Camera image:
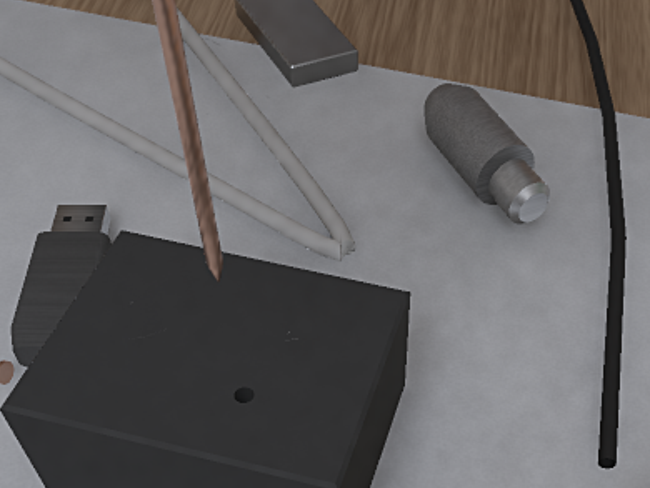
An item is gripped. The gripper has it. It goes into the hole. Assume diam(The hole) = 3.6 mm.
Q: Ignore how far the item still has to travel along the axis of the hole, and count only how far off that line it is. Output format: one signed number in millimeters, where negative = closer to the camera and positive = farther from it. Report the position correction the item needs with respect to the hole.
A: 3
